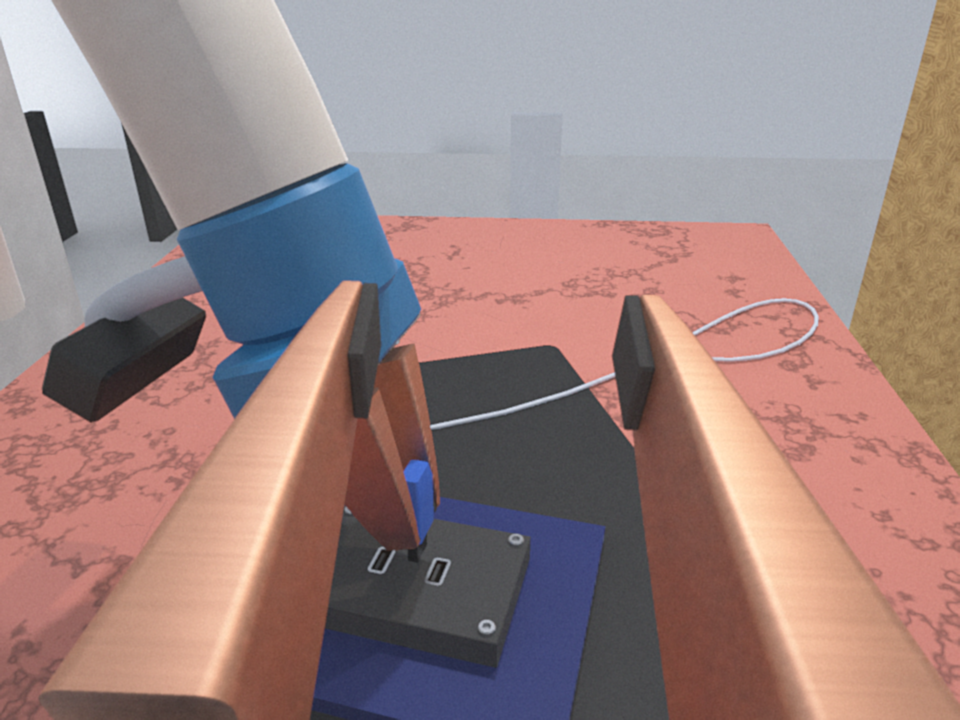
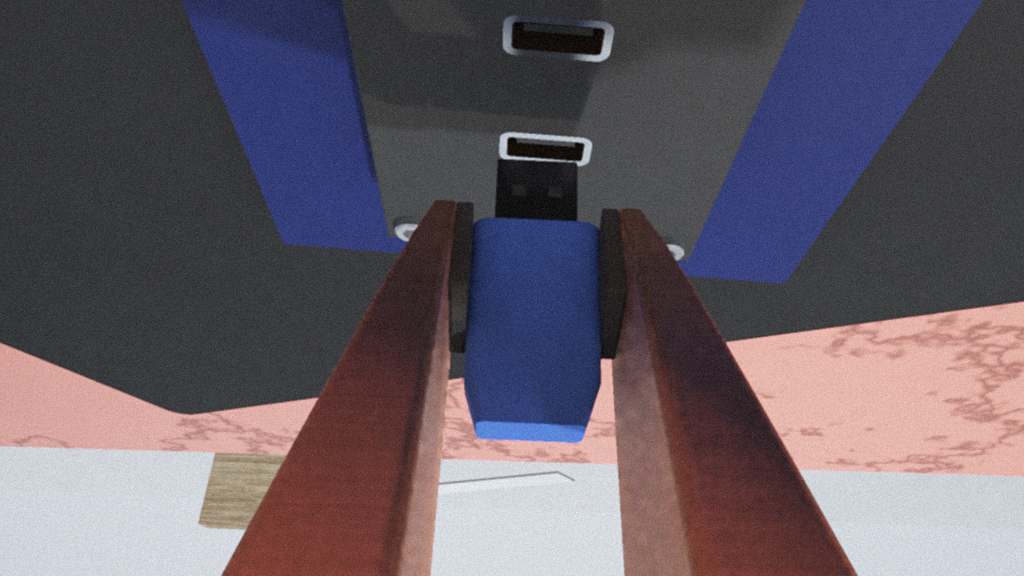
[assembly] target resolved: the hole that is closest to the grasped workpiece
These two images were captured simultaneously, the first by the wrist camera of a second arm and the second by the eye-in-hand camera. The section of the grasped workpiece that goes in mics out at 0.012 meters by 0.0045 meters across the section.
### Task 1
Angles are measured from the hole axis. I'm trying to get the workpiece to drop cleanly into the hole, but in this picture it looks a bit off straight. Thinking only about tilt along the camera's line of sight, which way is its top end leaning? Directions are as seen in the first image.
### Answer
Away from the camera

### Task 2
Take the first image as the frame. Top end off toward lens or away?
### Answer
away

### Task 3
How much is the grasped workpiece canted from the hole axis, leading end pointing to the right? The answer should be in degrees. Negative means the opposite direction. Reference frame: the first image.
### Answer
-1

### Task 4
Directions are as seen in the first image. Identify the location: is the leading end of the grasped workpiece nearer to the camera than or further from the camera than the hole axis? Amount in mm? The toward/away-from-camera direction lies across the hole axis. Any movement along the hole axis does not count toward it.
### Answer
1.7 mm further

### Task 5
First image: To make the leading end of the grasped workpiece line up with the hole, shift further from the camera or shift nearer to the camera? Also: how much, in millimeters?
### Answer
1.7 mm nearer

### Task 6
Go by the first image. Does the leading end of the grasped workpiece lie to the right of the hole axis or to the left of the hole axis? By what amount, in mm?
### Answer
8.0 mm left

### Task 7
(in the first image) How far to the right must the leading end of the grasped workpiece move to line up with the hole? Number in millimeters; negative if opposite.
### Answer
8.0

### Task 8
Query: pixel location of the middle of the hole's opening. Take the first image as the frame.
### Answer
(437, 571)

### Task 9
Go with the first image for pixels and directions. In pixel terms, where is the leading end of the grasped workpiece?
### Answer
(417, 552)

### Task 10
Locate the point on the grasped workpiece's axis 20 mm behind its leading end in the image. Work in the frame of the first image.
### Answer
(416, 514)

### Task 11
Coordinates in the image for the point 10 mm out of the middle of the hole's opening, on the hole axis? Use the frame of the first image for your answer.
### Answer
(436, 553)

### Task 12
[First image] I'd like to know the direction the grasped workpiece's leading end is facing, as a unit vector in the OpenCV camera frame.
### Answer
[0.00, 0.89, 0.46]

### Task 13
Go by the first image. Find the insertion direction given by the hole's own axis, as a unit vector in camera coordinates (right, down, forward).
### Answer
[0.01, 0.87, 0.49]

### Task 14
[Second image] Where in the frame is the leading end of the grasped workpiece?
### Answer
(536, 168)

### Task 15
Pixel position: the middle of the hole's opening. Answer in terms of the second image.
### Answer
(545, 149)

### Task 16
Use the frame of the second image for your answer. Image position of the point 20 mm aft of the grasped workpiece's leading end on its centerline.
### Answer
(533, 284)

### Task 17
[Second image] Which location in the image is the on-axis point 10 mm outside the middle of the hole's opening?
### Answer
(541, 199)

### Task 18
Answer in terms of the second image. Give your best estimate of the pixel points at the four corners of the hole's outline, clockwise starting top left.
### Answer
(507, 136), (585, 142), (581, 161), (506, 155)

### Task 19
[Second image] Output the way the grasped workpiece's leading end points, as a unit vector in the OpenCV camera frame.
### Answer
[0.03, -0.89, 0.46]

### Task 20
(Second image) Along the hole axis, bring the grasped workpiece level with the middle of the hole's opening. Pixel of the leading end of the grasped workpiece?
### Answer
(540, 117)

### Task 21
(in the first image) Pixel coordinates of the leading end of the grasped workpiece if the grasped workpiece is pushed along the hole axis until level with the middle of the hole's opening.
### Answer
(418, 569)

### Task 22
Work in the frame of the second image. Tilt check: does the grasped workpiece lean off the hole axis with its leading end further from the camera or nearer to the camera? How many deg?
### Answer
0°

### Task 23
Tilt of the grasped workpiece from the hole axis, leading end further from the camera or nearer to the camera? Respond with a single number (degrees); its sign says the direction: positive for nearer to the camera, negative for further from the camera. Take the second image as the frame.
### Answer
0
